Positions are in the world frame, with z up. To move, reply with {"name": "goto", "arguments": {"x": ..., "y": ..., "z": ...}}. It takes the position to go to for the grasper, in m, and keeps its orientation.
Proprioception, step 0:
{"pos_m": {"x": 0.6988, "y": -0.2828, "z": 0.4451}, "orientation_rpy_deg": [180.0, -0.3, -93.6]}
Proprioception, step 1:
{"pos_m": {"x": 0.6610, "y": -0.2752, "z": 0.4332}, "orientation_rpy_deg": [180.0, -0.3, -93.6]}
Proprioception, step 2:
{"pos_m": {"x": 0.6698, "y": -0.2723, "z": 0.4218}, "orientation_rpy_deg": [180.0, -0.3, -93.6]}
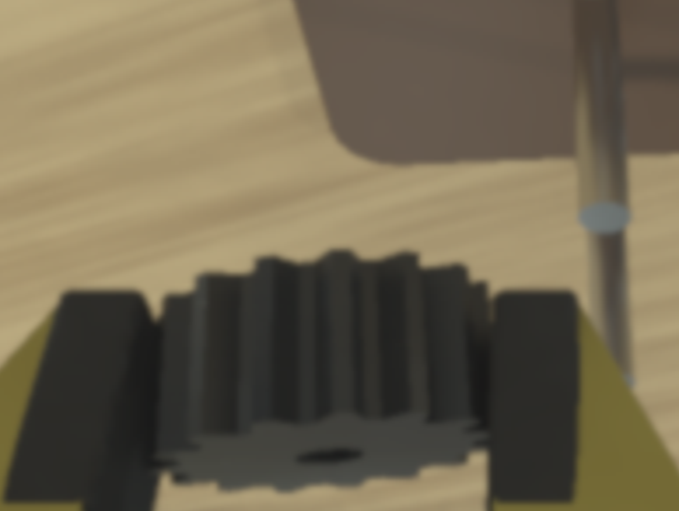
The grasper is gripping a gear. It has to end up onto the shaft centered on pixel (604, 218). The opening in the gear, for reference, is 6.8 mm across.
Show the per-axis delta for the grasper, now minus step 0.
{"x": -0.0290, "y": 0.0105, "z": -0.0233}
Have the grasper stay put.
{"name": "goto", "arguments": {"x": 0.6698, "y": -0.2723, "z": 0.4218}}
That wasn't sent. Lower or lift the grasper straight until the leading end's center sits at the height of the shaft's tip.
{"name": "goto", "arguments": {"x": 0.6698, "y": -0.2723, "z": 0.4140}}
